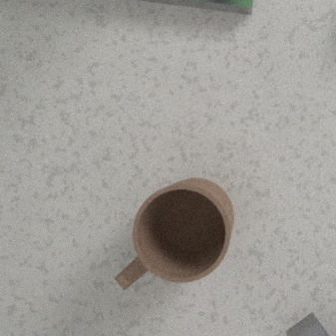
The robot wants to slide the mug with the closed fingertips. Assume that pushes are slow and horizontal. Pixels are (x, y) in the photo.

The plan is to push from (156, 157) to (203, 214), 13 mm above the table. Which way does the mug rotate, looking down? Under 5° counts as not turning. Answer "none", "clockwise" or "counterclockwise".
clockwise
